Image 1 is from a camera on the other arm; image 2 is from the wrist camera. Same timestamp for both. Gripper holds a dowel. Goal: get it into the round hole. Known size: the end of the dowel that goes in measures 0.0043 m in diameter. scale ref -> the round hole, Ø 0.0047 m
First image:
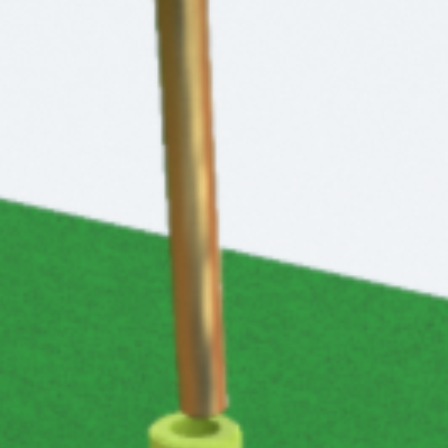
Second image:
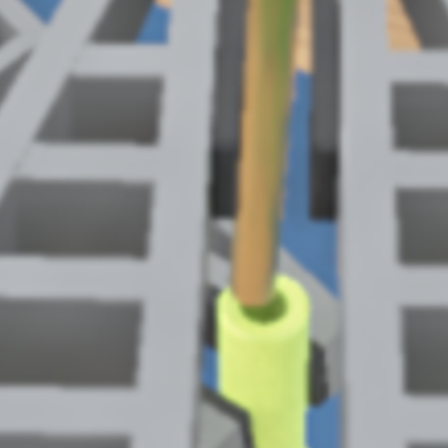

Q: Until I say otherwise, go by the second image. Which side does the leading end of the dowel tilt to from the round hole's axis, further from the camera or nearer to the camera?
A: Nearer

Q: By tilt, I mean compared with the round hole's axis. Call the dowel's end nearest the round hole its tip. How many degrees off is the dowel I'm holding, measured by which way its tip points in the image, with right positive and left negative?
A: -2°
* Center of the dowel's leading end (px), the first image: (202, 411)
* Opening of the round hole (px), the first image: (194, 427)
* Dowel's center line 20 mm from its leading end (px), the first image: (191, 188)
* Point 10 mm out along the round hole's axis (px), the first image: (194, 321)
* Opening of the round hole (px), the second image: (264, 304)
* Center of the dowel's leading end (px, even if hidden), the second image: (252, 291)
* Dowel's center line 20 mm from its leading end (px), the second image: (264, 132)
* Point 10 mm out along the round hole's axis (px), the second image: (265, 231)
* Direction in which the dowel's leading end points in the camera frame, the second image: [-0.05, 0.77, 0.63]
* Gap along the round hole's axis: 1.8 mm
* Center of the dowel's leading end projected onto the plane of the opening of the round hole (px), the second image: (252, 304)
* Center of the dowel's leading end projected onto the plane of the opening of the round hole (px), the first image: (202, 431)
